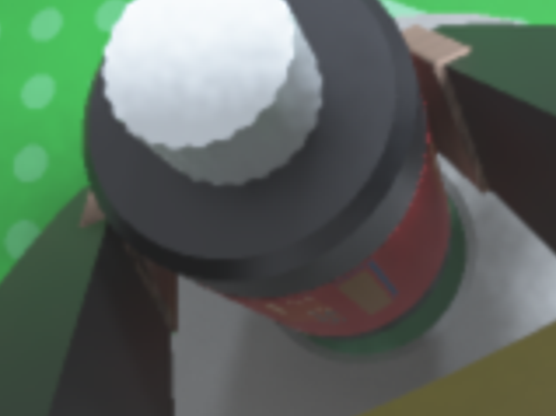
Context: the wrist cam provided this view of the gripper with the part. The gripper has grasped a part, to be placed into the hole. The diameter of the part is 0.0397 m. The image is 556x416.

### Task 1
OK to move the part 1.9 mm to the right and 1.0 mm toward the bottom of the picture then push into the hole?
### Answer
Not yet. Swing the part's back end 2.7° to the right, pivoting on its lower end. Then make that move, and guide it straight in.
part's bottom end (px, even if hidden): [347, 236]
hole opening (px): [363, 251]
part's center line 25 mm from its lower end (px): [319, 203]
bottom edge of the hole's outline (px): [369, 353]
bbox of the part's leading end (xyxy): [257, 147, 441, 330]
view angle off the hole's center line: 13.3°
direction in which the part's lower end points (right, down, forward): [0.37, 0.42, 0.83]
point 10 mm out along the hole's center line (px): [357, 240]
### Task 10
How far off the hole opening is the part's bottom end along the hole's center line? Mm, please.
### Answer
Unclear when looking along the axis: roughly 0 to 14 mm. A side view would settle it.
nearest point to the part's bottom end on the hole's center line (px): [357, 240]
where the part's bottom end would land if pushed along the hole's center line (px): [353, 247]
